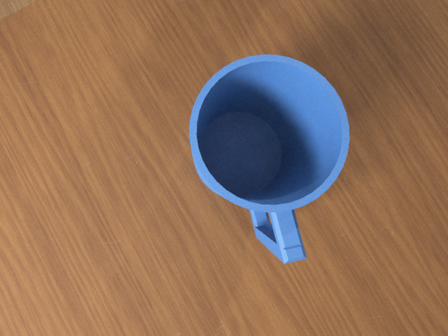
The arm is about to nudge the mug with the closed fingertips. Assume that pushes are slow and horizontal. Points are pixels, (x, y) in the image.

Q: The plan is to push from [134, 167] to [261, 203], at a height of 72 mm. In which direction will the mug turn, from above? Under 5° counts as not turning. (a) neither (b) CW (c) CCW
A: c
